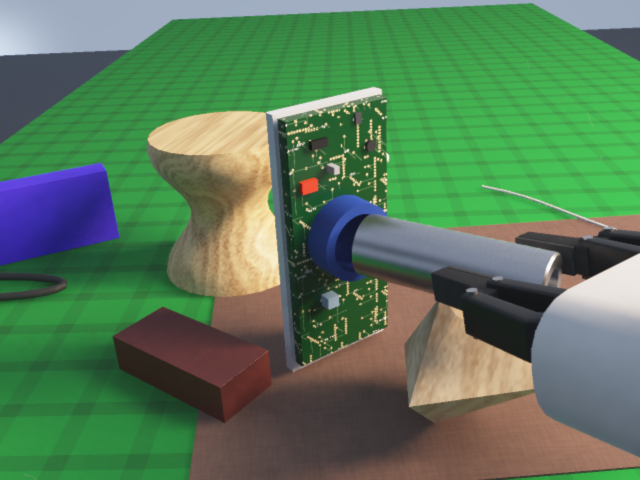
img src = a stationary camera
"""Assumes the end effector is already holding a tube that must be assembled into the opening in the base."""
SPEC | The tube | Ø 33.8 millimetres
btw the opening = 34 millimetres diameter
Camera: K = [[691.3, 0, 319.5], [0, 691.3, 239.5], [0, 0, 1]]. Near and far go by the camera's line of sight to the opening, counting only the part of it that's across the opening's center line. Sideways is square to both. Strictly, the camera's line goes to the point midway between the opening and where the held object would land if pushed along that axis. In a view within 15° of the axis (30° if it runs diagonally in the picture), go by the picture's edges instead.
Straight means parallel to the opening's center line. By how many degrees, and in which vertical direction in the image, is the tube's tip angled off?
13° down
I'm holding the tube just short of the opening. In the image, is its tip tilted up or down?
Down
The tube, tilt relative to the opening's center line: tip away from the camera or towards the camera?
towards
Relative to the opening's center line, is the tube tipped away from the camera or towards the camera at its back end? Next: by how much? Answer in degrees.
away, 16°
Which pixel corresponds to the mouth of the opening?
(359, 243)
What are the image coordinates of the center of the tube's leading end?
(368, 244)
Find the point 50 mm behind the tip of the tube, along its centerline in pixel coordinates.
(454, 265)
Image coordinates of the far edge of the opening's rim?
(378, 253)
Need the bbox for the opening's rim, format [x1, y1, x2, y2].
[334, 213, 383, 272]
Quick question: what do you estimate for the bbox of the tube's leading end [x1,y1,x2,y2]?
[351, 213, 383, 274]
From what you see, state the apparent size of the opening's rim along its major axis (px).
62 px
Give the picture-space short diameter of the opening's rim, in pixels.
44 px
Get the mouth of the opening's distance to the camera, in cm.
37.8 cm
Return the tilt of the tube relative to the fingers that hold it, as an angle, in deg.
26°
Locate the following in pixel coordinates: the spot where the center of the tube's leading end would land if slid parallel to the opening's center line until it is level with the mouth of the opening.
(361, 240)
